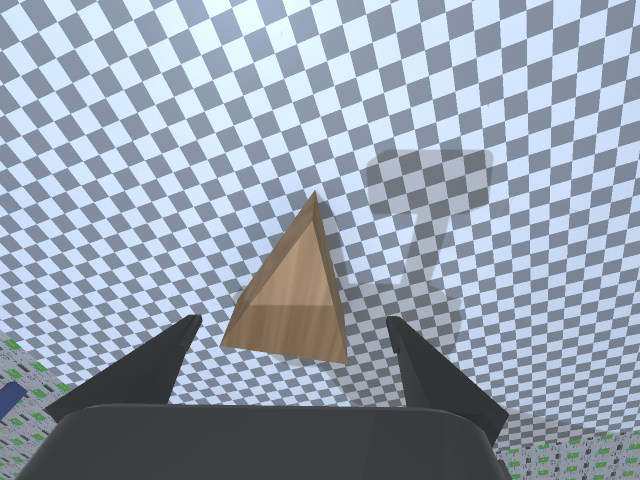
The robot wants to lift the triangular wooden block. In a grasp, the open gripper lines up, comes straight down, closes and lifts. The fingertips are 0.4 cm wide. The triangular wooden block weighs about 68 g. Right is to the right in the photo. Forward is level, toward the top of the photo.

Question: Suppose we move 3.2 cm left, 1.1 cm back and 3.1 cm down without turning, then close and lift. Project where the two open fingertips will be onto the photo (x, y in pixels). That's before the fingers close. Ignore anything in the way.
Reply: (170, 292) and (318, 293)

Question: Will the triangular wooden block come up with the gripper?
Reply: No

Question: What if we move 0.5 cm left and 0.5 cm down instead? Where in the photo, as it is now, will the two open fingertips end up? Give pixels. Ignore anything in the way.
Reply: (194, 309) and (372, 311)

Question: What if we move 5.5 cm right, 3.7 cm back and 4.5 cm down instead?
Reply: (322, 311) and (453, 312)

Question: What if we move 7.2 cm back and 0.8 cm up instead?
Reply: (222, 423) and (374, 425)

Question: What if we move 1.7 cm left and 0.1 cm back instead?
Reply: (167, 317) and (349, 319)

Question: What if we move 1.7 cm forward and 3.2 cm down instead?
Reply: (218, 250) and (378, 251)

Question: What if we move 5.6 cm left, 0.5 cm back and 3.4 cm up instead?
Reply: (22, 389) and (249, 392)
